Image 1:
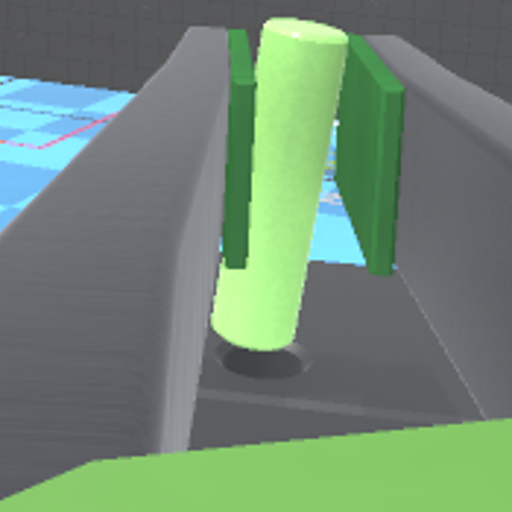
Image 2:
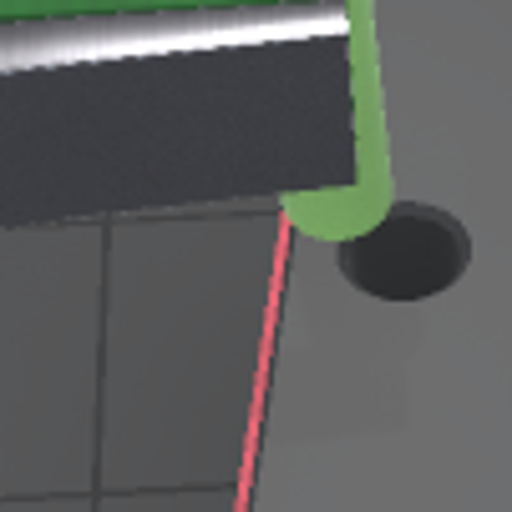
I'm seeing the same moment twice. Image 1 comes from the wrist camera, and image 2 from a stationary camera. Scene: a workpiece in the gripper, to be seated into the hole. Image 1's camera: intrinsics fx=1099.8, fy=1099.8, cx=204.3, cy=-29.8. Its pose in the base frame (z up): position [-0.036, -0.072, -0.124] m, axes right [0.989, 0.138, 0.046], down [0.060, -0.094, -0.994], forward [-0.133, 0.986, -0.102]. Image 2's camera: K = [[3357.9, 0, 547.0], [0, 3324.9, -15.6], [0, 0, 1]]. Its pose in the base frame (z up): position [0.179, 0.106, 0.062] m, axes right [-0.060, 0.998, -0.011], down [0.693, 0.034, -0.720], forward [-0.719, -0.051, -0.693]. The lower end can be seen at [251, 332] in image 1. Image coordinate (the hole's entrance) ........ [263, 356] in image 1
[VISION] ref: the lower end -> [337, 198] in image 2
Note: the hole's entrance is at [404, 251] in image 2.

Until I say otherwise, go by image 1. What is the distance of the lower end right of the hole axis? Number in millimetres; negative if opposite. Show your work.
Lower end at [251, 332], hole at [263, 356]
Gap along the axis ≈ 6.1 mm
Pushed straight in, it lands at [249, 376]
Its miss has a component of 12.6 px left
Scale that way ≈ 7.35 px/mm
Offset = 12.6 / 7.35 = 1.7 mm
Answer: -1.7
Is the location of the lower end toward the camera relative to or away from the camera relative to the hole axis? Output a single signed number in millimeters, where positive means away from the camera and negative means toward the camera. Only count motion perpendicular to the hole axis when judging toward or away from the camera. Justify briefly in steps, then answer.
Image 1: lower end at [251, 332], hole at [263, 356]
Image 2: lower end at [337, 198], hole at [404, 251]
Let g be the gap along the axis, d the offset away from image 1's camera, and s the offset to the right in image 1
s ≈ -1.7 mm
In image 1 it looks 2.8 mm out along the axis: 0.91 g + 0.42 d = 2.8
In image 2 it looks -6.3 mm across the axis (right is positive): 1.0 d - 0.07 s = -6.3
Solving: g = 6.0 mm, d = -6.4 mm
Answer: -6.4
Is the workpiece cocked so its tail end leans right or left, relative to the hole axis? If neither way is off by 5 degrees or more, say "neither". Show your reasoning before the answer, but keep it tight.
Lower end at [251, 332]
30 mm back along its center line: [291, 115]
If it were straight, that would be at [263, 111]
The difference has a component of 27.8 px right
At about 7.72 px/mm, that's 27.8 / 7.72 = 3.6 mm
Its tail end leans asin(3.6 / 30) = 7° that way, so its lower end points left
Answer: Right
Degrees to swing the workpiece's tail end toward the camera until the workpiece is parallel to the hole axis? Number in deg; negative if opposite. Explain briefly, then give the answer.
If it were straight, the workpiece would be seen about 66° from end-on
It's seen about 65° from end-on
Its tail end leans 66 - 65 = 1° toward the camera, so its lower end points away from the camera
Answer: -1
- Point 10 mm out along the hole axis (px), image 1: [267, 286]
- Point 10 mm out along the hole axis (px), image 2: [400, 184]
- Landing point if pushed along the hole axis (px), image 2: [341, 239]
